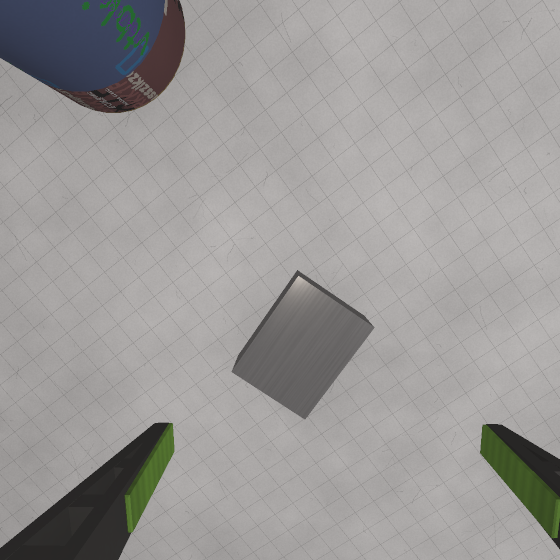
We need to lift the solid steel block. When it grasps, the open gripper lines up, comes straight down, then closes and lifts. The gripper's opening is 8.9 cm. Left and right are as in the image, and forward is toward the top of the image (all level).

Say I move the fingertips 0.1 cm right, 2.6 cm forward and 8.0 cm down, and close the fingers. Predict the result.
It slips out as the fingers close.
